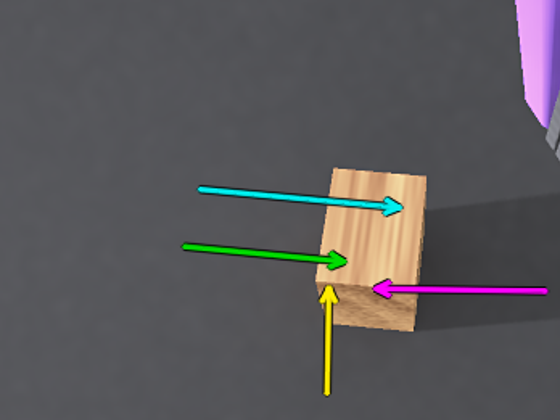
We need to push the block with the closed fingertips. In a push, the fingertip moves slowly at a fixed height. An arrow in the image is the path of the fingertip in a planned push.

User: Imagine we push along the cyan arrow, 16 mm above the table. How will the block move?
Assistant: It slides, and turns clockwise by about 55° (seen from above).
